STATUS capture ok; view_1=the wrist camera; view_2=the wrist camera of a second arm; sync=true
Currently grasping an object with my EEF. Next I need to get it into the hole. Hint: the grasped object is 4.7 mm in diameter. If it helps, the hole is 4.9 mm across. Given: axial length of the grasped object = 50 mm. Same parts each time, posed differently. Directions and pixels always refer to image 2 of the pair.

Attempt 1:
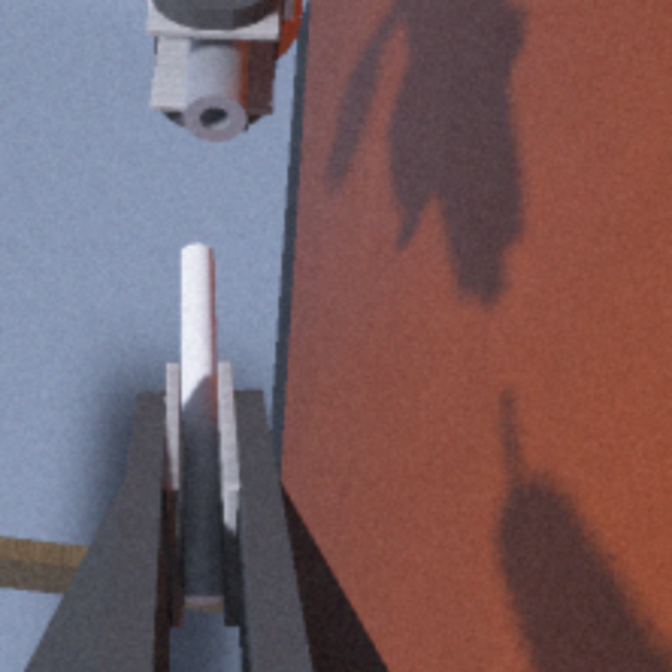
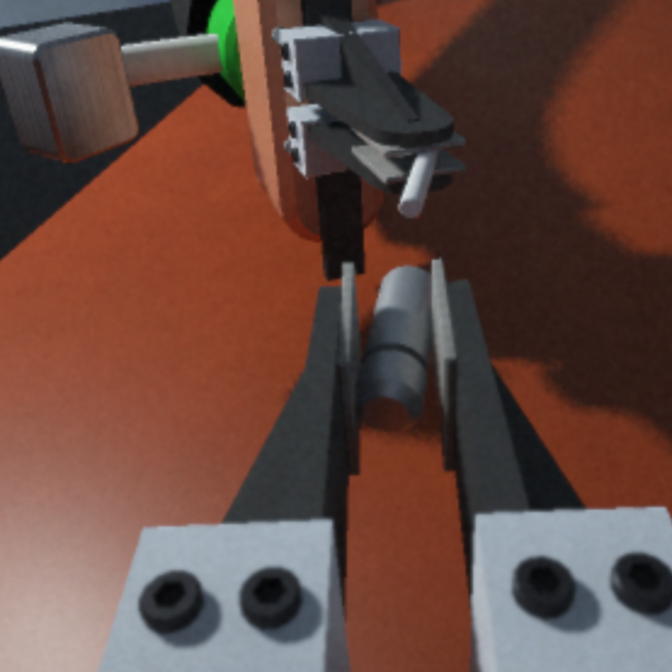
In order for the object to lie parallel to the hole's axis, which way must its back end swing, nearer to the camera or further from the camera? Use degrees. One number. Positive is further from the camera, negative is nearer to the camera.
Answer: -3
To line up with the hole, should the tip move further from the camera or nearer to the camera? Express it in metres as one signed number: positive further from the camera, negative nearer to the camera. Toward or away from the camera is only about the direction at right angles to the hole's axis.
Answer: 0.0007
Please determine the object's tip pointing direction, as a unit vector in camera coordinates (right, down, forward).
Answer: [-0.16, 0.51, -0.85]

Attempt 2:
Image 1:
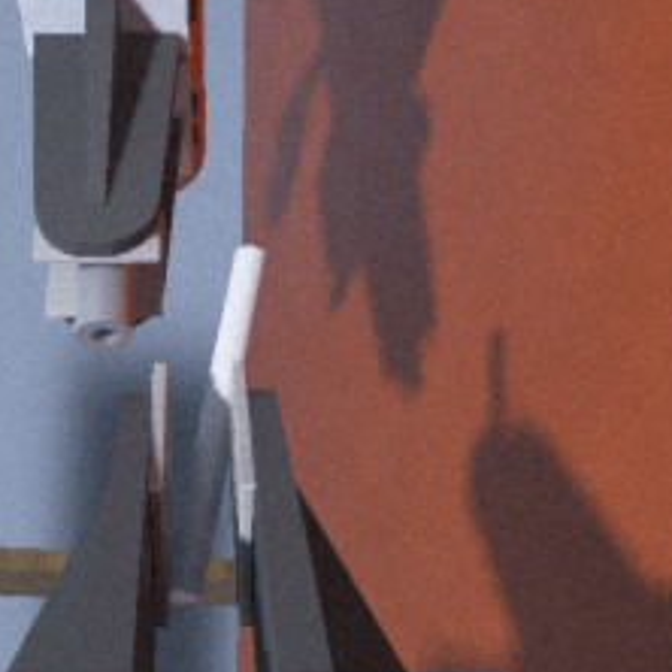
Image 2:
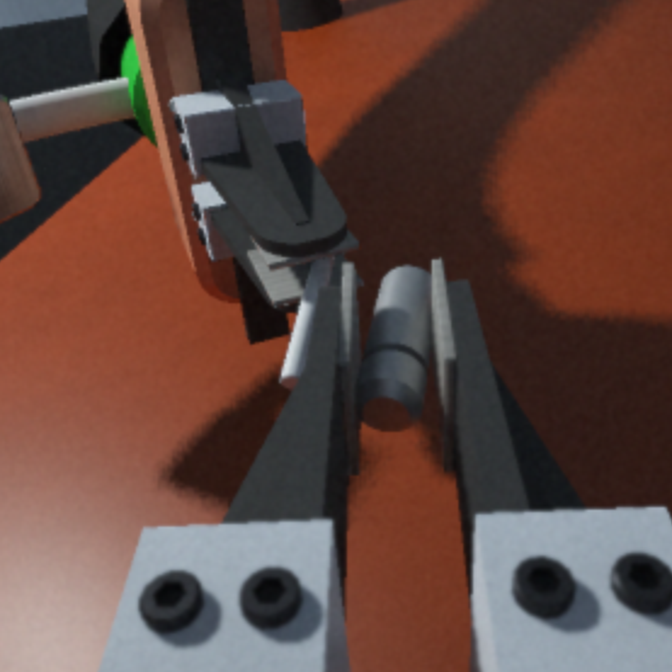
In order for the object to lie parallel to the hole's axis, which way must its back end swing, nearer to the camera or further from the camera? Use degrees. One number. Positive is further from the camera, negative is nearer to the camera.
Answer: 11
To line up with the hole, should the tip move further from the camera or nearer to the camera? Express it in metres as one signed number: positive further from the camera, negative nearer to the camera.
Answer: -0.0293
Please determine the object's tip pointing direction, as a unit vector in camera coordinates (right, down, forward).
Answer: [-0.12, 0.72, -0.68]

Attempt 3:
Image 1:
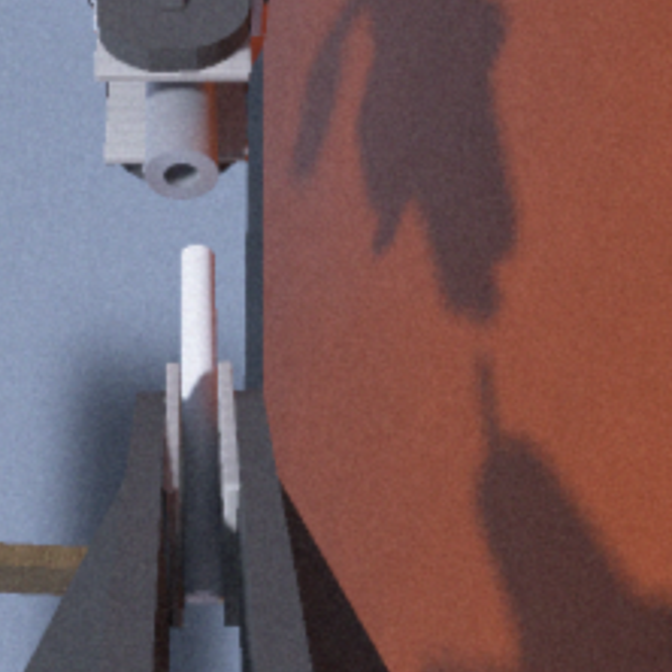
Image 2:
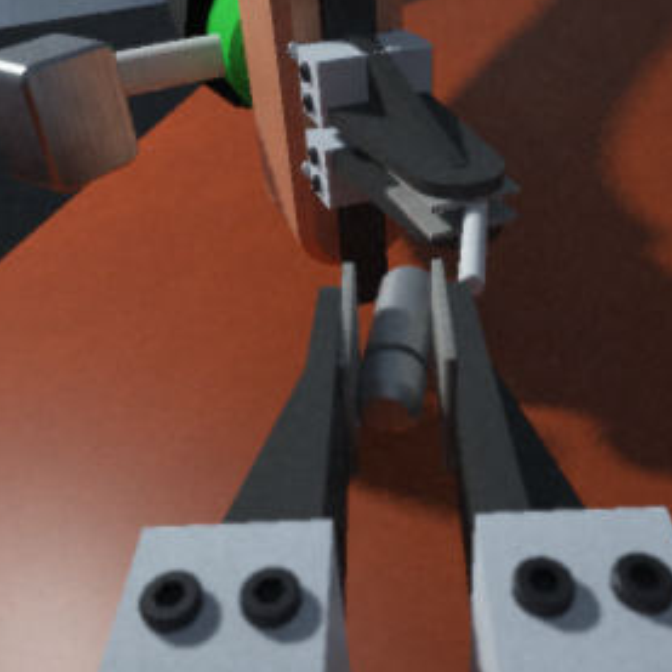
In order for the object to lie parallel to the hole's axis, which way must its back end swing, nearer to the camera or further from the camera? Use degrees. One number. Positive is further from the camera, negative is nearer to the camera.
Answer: 0
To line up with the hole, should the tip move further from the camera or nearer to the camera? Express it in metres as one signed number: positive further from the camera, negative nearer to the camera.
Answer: -0.0008
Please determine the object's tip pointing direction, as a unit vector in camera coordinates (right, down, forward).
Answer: [-0.12, 0.57, -0.82]

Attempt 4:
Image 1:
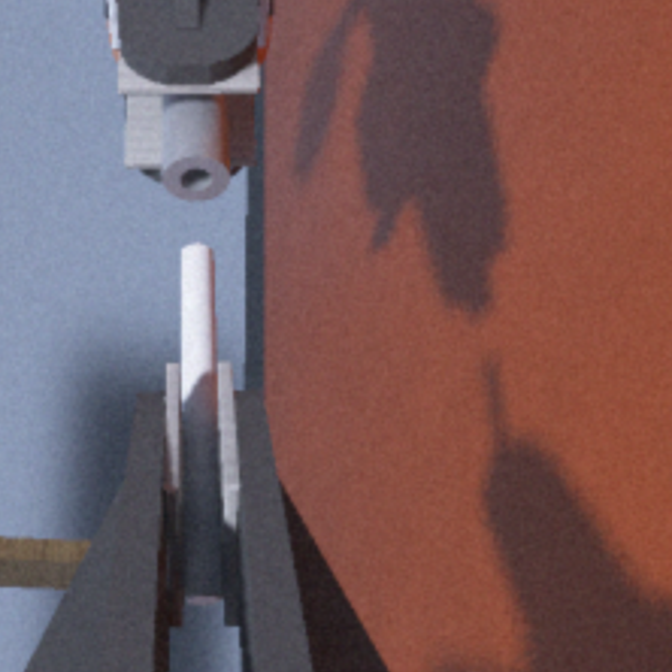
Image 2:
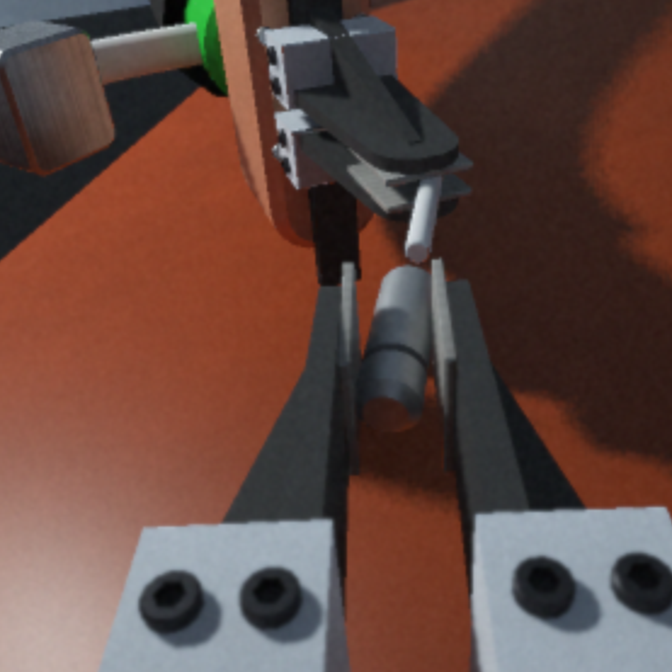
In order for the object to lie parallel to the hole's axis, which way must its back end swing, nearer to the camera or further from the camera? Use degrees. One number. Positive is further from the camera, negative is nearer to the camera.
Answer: 0
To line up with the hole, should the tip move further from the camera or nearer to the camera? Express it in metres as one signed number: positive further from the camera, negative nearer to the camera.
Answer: 0.0000
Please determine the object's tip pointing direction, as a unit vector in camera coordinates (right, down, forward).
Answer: [-0.13, 0.57, -0.81]

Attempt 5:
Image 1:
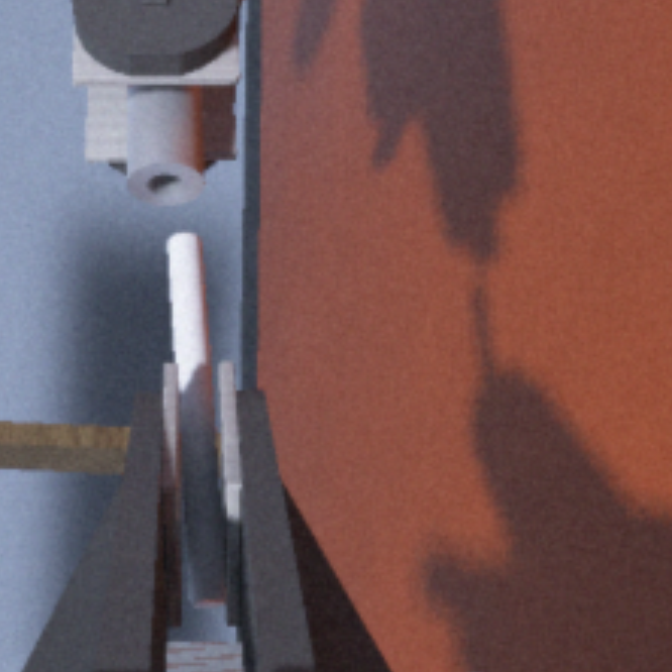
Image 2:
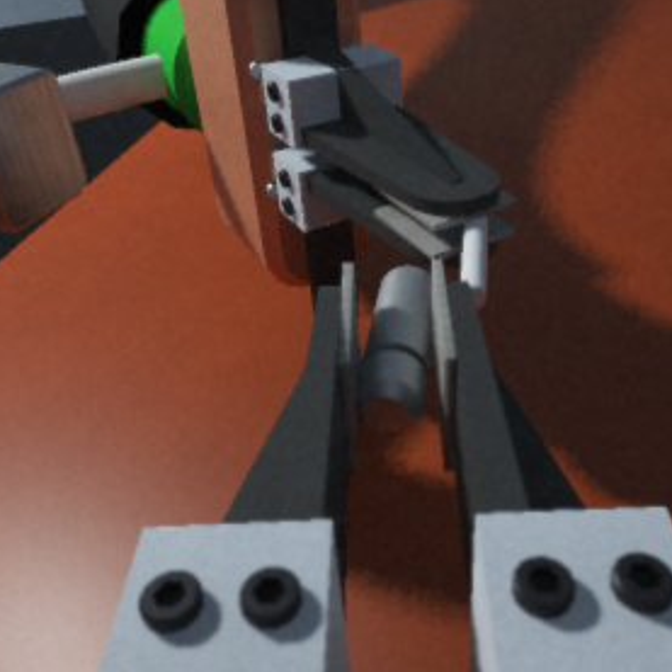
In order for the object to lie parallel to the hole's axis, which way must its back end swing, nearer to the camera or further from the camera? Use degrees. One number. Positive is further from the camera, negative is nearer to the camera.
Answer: -3
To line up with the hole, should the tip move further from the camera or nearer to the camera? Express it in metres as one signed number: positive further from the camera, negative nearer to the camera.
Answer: -0.0010
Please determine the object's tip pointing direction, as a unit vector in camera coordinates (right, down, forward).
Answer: [-0.12, 0.53, -0.84]

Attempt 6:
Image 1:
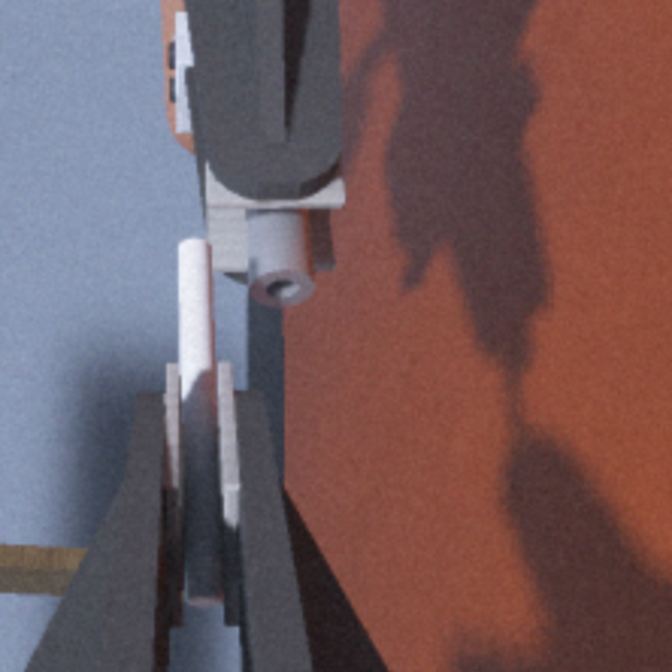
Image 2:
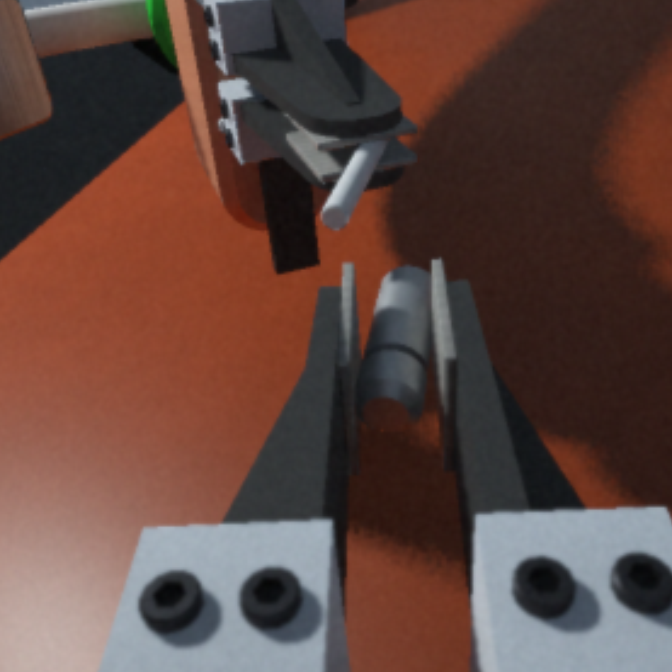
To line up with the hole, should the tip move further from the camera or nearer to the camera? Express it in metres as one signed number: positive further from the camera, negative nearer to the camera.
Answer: 0.0090
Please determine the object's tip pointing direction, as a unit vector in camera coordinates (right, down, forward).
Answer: [-0.19, 0.55, -0.81]
